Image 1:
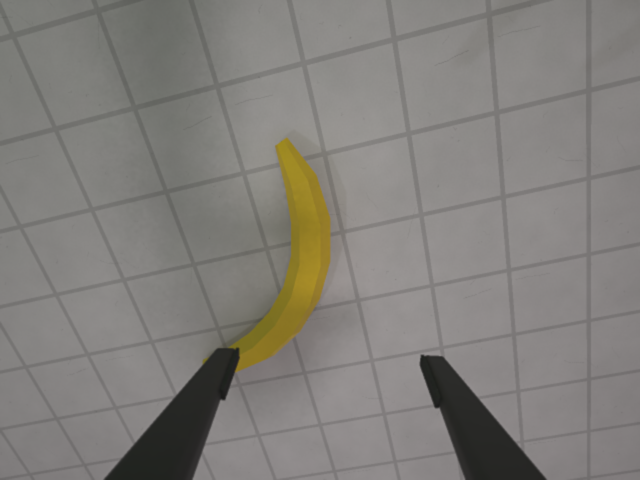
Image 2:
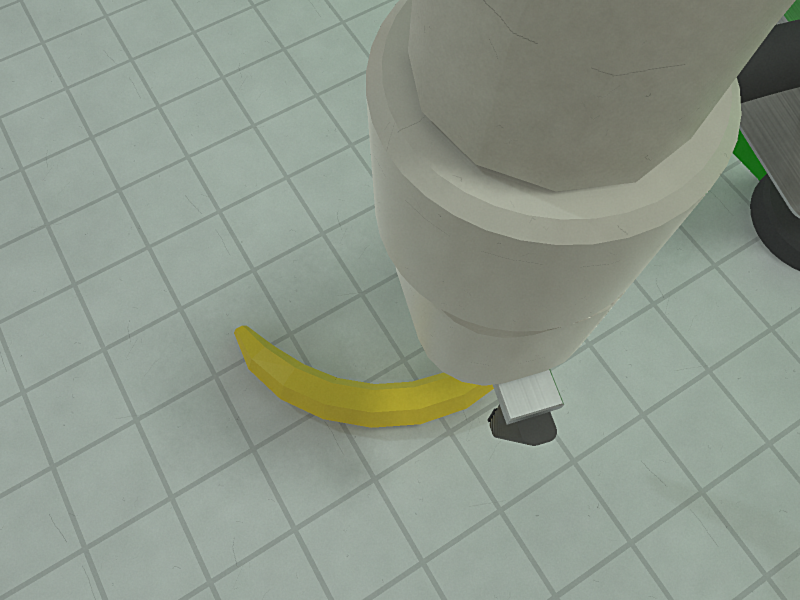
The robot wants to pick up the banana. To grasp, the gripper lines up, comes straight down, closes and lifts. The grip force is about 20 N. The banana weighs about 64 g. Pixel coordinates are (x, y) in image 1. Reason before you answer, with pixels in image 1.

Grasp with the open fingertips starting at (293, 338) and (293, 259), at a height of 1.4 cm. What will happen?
Way in: a finger hits the banana at (295, 261).
Answer: A finger hits the banana on the way in.
